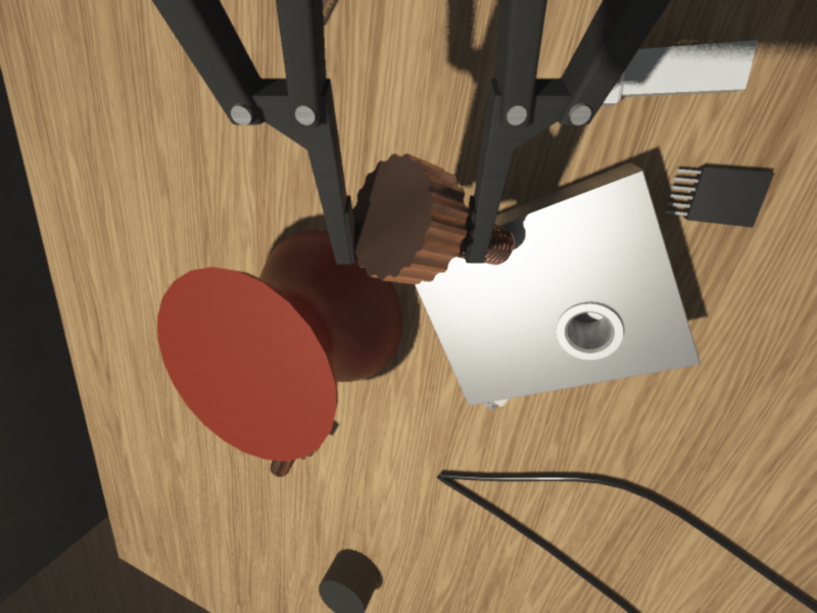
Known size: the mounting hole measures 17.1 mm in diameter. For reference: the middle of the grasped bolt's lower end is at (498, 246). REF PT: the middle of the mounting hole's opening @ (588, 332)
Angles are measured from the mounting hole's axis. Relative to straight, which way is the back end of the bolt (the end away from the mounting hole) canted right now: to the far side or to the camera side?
Camera side
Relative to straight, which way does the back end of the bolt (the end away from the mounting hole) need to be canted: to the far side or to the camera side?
Far side
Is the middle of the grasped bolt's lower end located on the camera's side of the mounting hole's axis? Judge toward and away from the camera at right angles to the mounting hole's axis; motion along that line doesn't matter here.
yes
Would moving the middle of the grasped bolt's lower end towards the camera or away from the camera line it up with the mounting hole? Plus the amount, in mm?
away, 32 mm
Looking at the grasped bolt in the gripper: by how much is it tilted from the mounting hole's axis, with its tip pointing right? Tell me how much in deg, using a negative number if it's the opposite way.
29
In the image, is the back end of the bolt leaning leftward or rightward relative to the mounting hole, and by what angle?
Leftward, 29°
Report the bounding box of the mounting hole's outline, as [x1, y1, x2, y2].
[567, 313, 611, 350]
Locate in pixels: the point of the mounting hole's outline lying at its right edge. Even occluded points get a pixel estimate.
(610, 337)
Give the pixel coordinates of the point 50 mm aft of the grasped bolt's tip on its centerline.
(407, 222)
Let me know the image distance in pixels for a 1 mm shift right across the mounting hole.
2.6
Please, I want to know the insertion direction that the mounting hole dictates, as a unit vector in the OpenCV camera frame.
[0.36, -0.36, 0.86]
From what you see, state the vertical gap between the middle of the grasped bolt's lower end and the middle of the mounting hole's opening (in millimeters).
9 mm
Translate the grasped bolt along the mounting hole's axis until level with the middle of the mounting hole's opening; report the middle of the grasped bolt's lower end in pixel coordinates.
(501, 241)
